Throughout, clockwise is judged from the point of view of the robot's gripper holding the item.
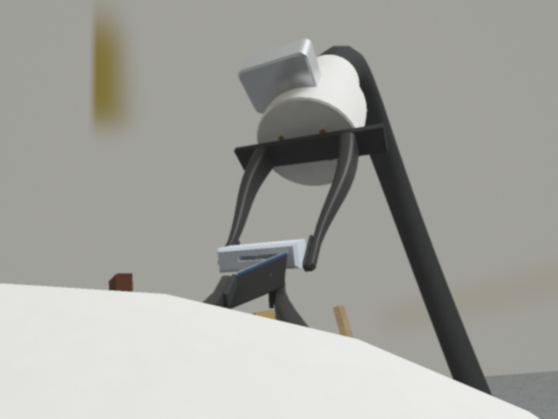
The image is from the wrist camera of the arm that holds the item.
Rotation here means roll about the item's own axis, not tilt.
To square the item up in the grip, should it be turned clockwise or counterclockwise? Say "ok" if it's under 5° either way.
Clockwise
